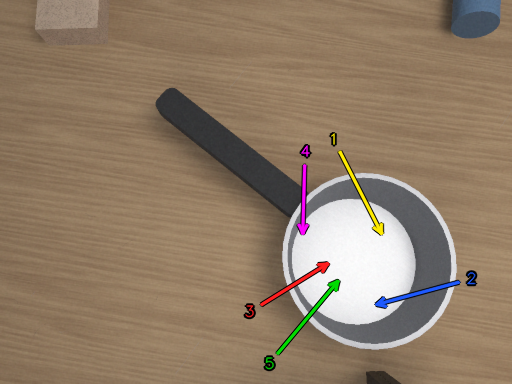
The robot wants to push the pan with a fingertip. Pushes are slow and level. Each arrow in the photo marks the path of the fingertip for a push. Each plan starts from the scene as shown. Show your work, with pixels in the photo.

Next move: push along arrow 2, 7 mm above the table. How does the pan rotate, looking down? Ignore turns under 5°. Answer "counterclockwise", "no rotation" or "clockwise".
Center of mass: (346, 249)
Path: (458, 282) to (376, 304)
Looking along the push, its line passes 47 mm left of the center of mass.
Pushing on the left turns it clockwise.
Answer: clockwise

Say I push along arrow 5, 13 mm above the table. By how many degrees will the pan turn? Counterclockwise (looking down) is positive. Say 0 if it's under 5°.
Center of mass: (346, 249)
Path: (277, 353) to (337, 281)
Looking along the push, its line passes 12 mm right of the center of mass.
Pushing on the right turns it counterclockwise.
Answer: 10

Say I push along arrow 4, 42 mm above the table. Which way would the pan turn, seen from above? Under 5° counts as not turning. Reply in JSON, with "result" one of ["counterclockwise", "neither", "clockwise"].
Center of mass: (346, 249)
Path: (304, 165) to (302, 233)
Looking along the push, its line passes 37 mm right of the center of mass.
Pushing on the right turns it counterclockwise.
Answer: {"result": "counterclockwise"}
